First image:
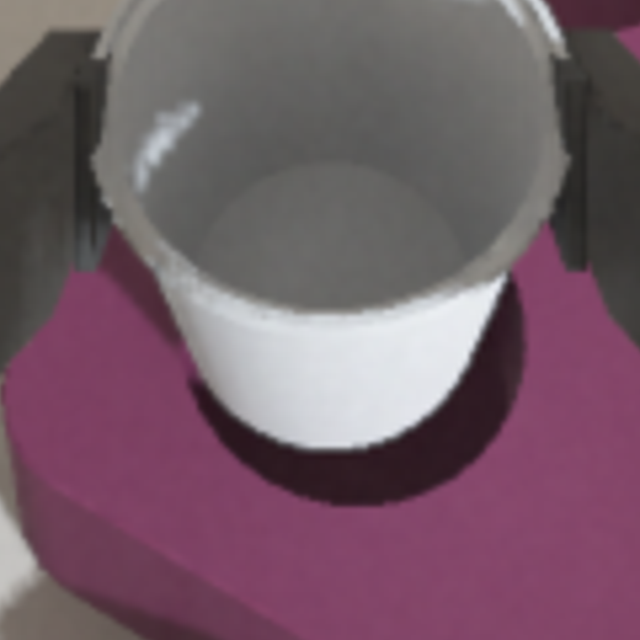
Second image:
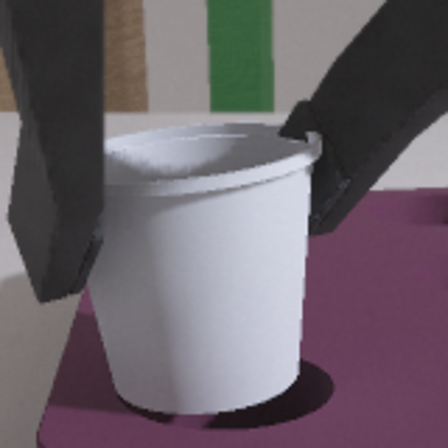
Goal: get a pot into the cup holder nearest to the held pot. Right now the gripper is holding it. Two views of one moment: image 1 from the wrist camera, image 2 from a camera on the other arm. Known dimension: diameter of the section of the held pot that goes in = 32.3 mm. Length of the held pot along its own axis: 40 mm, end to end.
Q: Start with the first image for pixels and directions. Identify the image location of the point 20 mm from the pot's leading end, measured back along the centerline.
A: [330, 200]
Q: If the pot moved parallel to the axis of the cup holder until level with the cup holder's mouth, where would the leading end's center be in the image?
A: [329, 302]
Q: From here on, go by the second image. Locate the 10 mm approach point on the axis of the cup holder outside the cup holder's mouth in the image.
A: [222, 331]
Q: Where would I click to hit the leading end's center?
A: [205, 374]
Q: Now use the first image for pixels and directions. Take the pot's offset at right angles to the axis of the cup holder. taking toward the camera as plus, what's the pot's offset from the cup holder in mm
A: -1.6 mm
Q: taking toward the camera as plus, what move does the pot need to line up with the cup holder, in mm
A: +1.6 mm
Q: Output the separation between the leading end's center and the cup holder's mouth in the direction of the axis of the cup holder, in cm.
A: 0.20
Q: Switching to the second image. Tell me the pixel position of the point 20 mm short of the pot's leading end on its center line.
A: [194, 266]
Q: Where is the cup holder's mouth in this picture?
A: [224, 385]
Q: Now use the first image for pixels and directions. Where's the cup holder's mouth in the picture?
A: [353, 321]
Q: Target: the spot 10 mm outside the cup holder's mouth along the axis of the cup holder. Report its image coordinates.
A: [359, 276]
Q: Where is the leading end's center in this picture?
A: [330, 294]
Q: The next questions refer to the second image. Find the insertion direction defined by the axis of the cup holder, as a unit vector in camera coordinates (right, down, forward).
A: [0.06, 0.96, 0.26]
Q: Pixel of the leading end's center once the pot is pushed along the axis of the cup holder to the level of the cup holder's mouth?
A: [206, 384]
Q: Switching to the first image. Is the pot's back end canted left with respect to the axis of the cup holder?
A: Yes
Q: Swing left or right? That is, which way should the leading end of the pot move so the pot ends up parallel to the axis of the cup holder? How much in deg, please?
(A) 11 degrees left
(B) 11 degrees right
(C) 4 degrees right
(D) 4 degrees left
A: D
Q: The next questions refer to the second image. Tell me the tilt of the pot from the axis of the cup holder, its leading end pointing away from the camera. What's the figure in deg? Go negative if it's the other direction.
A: +2
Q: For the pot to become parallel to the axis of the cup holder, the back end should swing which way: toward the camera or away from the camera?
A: Away
